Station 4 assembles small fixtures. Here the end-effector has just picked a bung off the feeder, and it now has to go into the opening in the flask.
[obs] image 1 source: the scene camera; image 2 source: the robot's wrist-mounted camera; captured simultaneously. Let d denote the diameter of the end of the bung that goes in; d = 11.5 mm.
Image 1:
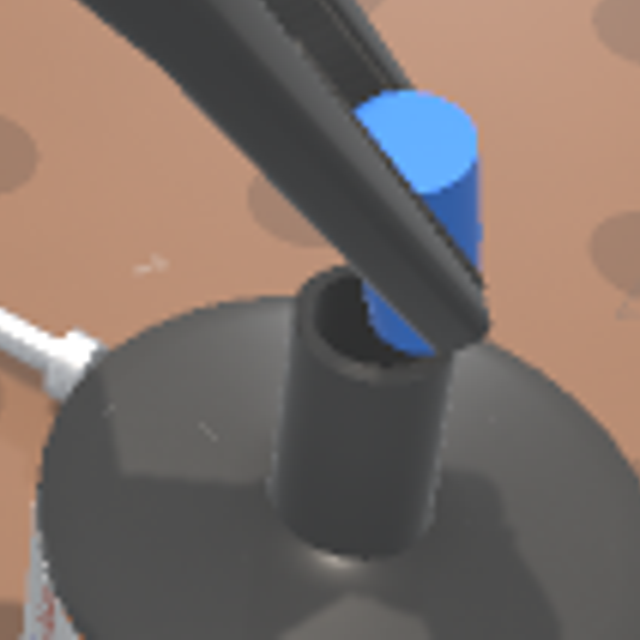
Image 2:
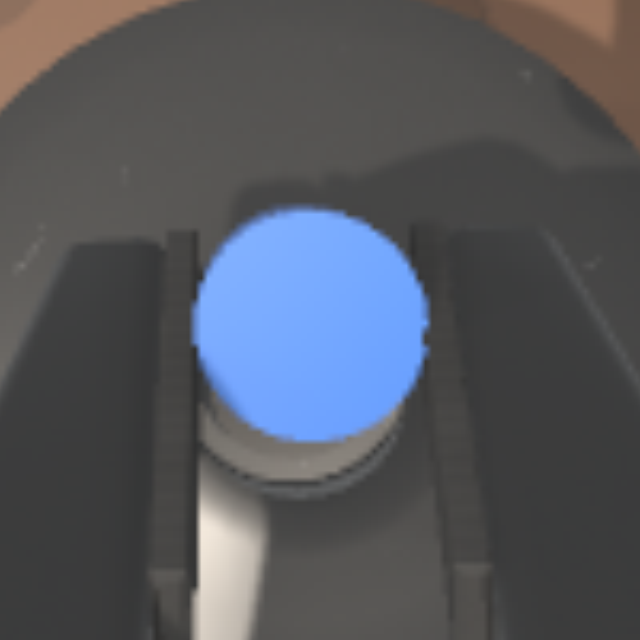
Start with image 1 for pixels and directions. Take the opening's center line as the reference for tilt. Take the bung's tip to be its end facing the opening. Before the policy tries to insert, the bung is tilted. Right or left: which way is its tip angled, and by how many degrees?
Right, 9 degrees
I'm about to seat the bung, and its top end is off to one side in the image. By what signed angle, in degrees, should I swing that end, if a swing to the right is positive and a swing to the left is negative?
9°
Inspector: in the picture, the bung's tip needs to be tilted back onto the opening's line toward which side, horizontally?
Left
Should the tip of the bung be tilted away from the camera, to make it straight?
No
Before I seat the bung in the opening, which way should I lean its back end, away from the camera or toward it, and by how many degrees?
Away from the camera, by 6 degrees.
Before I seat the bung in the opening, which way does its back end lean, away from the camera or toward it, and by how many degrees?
Toward the camera, by 6 degrees.
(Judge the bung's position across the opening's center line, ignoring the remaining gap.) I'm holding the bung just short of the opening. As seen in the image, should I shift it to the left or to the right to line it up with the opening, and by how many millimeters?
To the left, 4 mm
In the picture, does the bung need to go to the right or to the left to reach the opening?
It needs to go to the left.
